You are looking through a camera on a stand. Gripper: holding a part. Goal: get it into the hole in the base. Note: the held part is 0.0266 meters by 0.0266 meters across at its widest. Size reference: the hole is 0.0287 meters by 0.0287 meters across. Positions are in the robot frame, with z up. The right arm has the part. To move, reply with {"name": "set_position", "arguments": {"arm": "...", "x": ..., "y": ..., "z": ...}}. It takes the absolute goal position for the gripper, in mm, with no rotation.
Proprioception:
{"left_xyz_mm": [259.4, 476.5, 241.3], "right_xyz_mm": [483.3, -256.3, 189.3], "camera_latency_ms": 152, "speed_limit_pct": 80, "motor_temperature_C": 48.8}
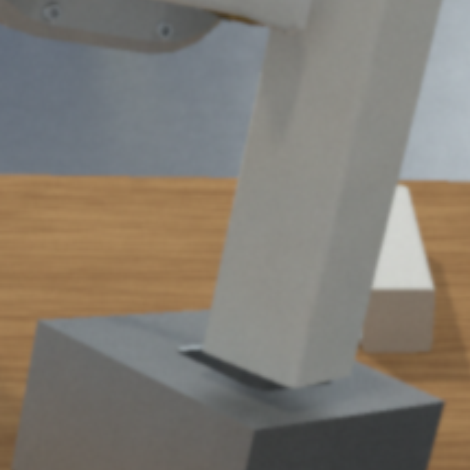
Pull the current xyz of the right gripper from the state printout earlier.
[483.3, -256.3, 189.3]
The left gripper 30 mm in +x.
{"name": "set_position", "arguments": {"arm": "left", "x": 289.4, "y": 476.5, "z": 241.3}}
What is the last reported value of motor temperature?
48.8 C
